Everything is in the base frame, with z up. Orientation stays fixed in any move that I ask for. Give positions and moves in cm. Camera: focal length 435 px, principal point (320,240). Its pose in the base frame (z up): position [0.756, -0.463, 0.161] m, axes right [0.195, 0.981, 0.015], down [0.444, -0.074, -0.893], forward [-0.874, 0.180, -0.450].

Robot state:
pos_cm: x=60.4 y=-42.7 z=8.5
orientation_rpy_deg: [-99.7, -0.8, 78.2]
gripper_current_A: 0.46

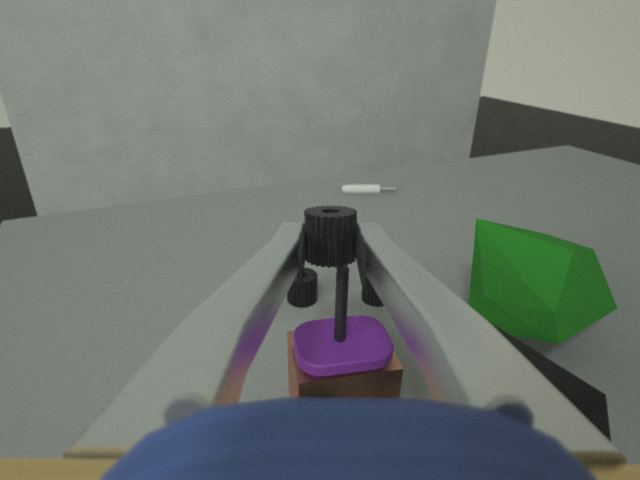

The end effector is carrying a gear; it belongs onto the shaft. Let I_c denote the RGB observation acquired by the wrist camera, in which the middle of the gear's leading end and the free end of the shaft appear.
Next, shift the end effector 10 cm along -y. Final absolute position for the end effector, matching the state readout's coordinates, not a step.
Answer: x=60.4 y=-52.7 z=8.5
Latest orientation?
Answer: [-99.7, -0.8, 78.2]
